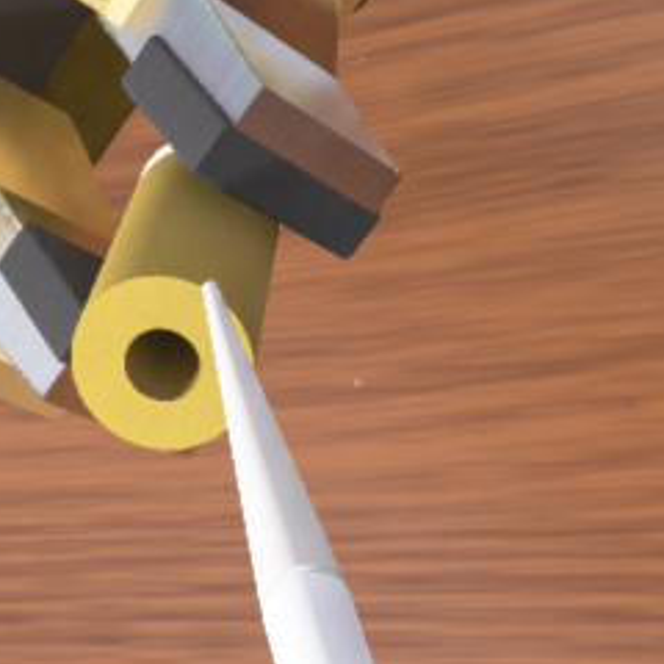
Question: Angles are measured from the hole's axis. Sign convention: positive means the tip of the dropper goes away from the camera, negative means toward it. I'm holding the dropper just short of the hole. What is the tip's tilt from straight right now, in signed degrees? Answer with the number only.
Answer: -7
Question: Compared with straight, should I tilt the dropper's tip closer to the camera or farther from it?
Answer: Farther from the camera.
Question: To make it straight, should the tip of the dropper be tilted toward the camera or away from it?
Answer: The tip should be tilted 7° away from the camera.
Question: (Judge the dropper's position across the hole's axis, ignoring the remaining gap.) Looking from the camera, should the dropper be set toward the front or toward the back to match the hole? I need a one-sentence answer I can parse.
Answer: It should be set toward the back.
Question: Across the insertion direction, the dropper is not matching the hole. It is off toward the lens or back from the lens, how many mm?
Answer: Toward the lens, 10 mm.
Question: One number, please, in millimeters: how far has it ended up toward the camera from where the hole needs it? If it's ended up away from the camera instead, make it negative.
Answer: +10 mm
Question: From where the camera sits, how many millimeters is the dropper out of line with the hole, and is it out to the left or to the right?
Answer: 2 mm, to the right
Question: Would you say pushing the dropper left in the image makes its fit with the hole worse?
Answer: No
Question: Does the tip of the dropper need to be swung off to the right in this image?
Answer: Yes.
